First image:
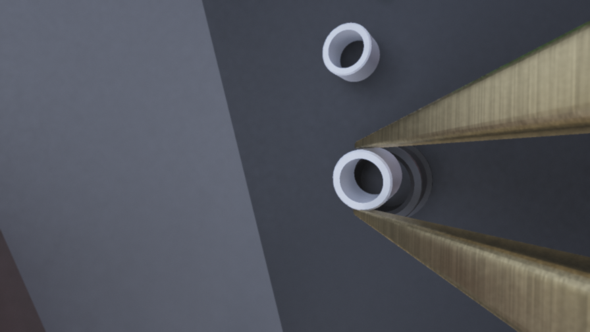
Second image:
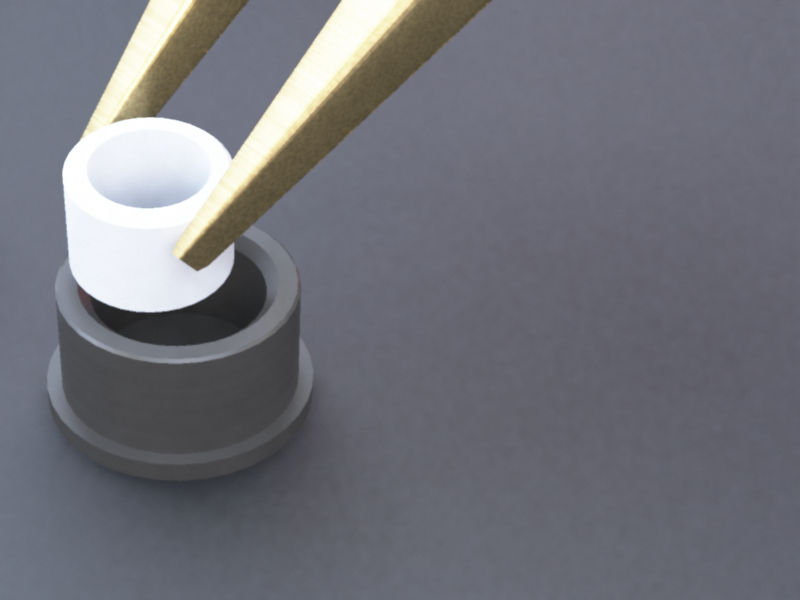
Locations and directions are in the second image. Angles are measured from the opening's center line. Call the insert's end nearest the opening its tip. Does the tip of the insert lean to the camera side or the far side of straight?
It leans to the far side, by 5°.

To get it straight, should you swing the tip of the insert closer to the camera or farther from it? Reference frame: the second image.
closer

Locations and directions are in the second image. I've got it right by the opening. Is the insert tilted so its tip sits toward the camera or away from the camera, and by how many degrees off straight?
Tip away from the camera, 5°

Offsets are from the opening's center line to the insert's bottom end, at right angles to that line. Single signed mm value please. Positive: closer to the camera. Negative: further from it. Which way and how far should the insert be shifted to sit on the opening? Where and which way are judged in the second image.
2

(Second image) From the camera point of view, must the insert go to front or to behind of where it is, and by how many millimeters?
To front, 2 mm

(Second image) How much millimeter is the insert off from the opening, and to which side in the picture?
3 mm to the left
